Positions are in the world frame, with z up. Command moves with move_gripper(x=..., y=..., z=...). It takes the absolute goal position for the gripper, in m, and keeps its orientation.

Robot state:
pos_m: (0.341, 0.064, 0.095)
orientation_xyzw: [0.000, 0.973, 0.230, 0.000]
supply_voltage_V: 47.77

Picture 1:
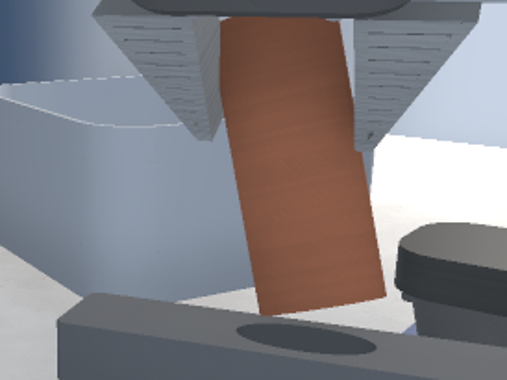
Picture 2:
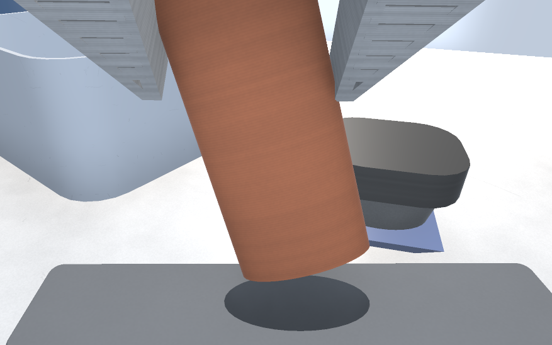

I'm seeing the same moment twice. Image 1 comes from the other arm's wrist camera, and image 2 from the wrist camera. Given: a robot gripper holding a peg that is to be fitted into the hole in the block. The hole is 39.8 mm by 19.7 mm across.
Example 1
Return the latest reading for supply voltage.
47.77 V
